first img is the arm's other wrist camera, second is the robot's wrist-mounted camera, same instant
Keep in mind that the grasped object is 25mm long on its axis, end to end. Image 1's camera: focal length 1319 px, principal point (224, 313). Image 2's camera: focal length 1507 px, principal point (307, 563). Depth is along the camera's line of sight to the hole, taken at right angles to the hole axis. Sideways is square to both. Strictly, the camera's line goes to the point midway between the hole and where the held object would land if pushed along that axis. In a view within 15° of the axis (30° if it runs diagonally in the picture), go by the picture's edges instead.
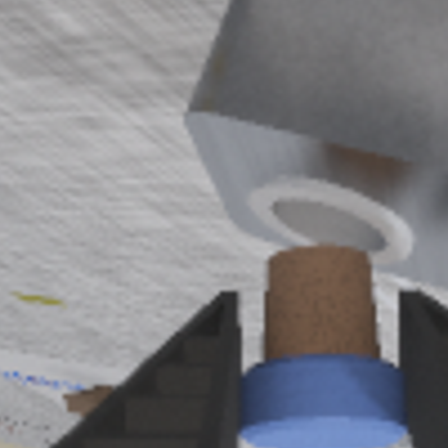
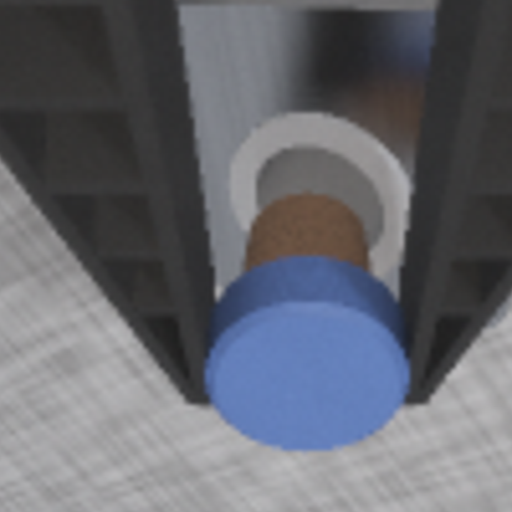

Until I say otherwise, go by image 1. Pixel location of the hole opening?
(328, 226)
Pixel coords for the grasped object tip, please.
(318, 261)
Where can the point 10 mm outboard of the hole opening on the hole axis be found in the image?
(304, 293)
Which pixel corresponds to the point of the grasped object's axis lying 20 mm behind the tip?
(322, 405)
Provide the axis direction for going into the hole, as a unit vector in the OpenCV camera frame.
[0.34, -0.91, 0.25]
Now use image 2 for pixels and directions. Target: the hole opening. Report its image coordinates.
(319, 206)
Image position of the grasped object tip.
(307, 242)
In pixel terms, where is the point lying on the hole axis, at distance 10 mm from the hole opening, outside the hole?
(289, 255)
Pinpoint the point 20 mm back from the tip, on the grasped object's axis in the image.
(307, 356)
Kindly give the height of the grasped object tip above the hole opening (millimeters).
4.5 mm
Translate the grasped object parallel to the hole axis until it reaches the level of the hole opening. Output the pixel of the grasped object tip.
(319, 220)
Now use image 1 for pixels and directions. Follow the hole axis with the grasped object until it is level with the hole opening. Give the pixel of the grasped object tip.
(329, 231)
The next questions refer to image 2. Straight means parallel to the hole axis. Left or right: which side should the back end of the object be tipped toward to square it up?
Left
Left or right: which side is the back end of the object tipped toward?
Right
